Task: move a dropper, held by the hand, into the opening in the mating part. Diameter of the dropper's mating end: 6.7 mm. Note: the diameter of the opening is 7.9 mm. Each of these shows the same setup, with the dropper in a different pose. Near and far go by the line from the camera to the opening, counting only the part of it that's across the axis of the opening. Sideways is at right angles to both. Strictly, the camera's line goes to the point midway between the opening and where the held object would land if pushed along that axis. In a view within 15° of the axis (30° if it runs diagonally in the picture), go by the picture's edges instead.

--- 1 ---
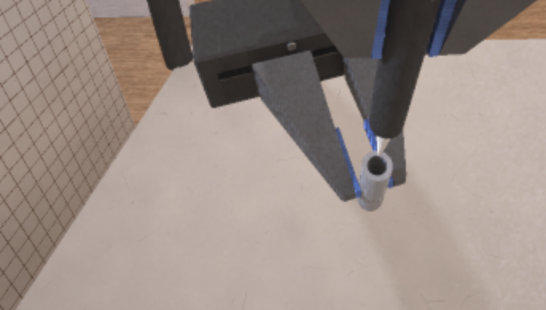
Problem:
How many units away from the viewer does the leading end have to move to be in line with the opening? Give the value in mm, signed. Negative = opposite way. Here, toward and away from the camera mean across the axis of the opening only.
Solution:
0
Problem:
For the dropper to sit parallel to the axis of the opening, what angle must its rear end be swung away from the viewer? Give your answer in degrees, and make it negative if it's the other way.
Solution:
0.0
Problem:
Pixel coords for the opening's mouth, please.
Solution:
[377, 165]

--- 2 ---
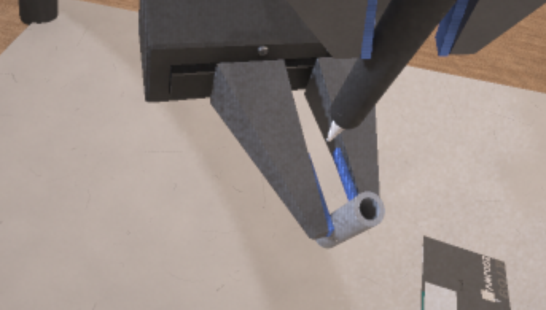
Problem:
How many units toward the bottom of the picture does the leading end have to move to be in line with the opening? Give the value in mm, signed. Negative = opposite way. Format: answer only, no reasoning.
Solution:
22
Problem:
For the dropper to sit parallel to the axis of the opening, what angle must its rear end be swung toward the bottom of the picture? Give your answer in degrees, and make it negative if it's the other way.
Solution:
-3.3
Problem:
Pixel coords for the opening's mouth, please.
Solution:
[369, 208]

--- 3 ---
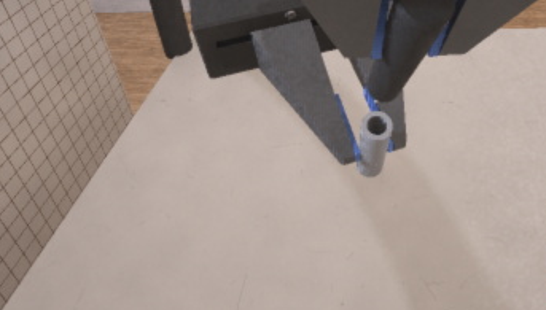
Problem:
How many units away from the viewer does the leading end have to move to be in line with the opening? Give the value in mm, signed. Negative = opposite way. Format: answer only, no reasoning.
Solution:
-7
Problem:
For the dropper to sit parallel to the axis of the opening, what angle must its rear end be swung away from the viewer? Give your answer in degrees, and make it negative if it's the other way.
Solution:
15.4
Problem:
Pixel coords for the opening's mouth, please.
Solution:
[376, 125]

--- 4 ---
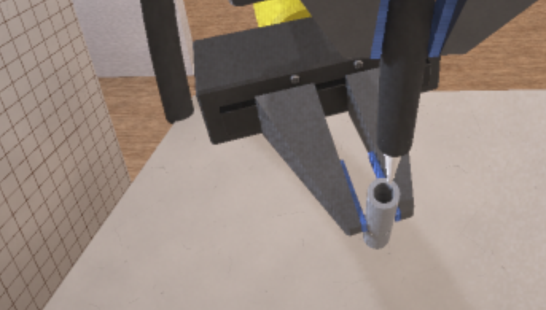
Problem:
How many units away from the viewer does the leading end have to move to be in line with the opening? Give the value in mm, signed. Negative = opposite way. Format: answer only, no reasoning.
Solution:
1
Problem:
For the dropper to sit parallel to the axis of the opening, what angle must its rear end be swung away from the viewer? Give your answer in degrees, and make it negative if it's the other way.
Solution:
-0.7
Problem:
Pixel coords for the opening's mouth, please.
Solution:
[383, 193]

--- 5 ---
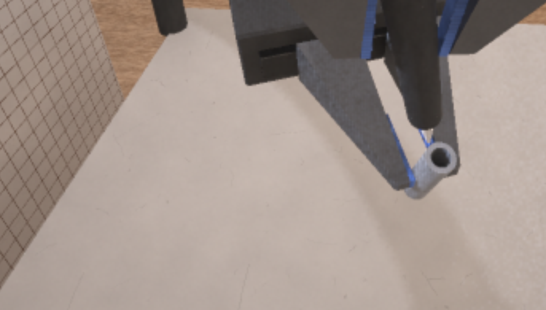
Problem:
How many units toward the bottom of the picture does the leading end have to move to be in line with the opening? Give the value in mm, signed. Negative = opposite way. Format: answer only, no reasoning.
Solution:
4
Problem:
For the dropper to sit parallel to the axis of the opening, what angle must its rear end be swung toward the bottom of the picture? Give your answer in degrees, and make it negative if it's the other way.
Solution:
0.0
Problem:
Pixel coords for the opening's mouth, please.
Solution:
[441, 157]

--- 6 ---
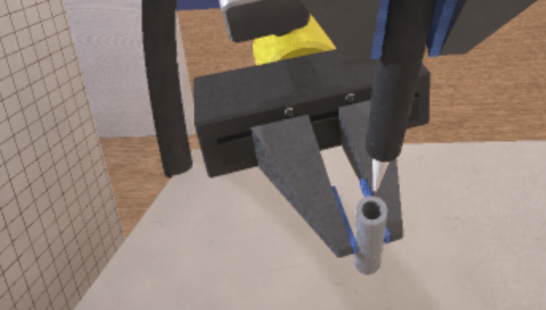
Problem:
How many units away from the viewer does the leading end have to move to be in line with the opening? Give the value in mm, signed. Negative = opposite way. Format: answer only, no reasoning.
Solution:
5
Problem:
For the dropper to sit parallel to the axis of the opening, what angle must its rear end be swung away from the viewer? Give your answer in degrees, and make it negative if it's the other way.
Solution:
3.5
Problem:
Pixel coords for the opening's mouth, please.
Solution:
[371, 210]

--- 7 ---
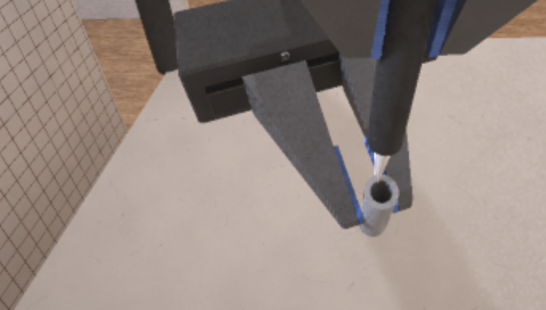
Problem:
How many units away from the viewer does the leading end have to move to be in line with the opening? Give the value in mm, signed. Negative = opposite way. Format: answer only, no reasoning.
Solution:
-3
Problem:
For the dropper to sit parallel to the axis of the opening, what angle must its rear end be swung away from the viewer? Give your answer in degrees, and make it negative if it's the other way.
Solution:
-8.0
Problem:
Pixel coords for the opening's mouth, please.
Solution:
[381, 191]

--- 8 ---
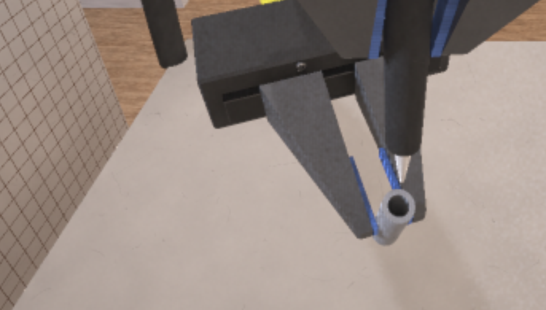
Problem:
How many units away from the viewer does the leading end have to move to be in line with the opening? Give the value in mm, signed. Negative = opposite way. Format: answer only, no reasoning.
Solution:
-6
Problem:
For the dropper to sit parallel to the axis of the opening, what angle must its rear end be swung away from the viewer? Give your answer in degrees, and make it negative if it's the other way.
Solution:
-5.0
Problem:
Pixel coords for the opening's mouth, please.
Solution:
[398, 205]
